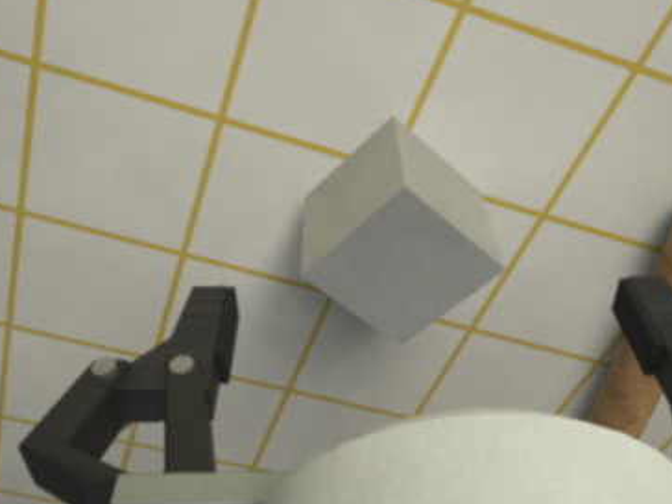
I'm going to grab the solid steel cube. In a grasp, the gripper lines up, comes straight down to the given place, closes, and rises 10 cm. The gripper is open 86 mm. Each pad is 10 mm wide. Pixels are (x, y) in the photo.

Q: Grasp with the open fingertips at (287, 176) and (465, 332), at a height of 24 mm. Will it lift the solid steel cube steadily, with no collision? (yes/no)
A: yes
